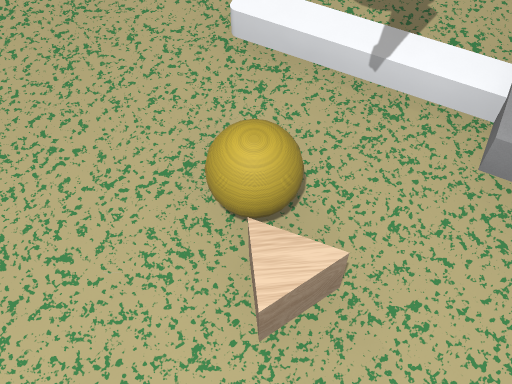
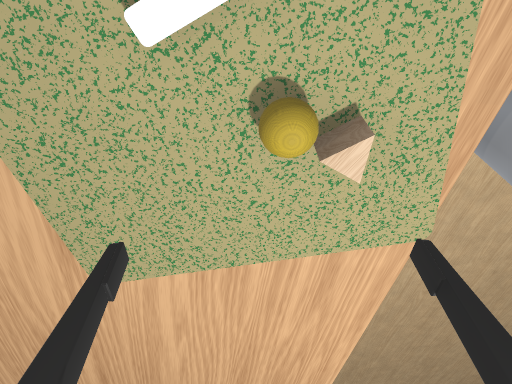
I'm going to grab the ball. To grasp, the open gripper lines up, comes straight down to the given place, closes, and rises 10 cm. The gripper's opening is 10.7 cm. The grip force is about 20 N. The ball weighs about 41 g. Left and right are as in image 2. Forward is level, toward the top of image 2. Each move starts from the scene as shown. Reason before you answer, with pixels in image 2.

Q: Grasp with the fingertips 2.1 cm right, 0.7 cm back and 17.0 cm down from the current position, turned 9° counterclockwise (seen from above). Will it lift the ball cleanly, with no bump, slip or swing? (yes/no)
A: Open fingertips: (217, 107) and (349, 89)
Their height above the table: 2.5 cm
Way in: clear.
The fingers overlap it by 1.3 cm from their tips.
They only catch its edge, so the first finger pushes it aside.
Answer: no

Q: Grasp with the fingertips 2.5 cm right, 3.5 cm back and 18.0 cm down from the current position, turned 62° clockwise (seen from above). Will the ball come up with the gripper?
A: Open fingertips: (257, 69) and (307, 169)
Their height above the table: 1.5 cm
Way in: clear.
The fingers overlap it by 3.6 cm from their tips.
Width at the pads: 5.0 cm
Once gripped, the pads press on it head-on.
Weight: about 41 g
Center of mass: (288, 128), 0.2 cm horizontally from the middle of where it's gripped
The pads can hold that.
Answer: Yes.

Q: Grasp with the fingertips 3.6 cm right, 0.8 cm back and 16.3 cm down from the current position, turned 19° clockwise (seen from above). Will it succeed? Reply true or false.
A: Open fingertips: (238, 79) and (361, 123)
Their height above the table: 3.2 cm
Way in: clear.
The fingers overlap it by 0.6 cm from their tips.
They only catch its edge, so the first finger pushes it aside.
Answer: false

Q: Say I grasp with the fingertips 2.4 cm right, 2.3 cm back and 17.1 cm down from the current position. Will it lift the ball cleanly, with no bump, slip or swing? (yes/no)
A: Open fingertips: (221, 116) and (348, 116)
Their height above the table: 2.4 cm
Way in: clear.
The fingers overlap it by 2.6 cm from their tips.
Width at the pads: 4.9 cm
Once gripped, the pads press on it about 10° from head-on.
Weight: about 41 g
Center of mass: (288, 128), 1.0 cm horizontally from the middle of where it's gripped
The pads can hold that.
Answer: yes
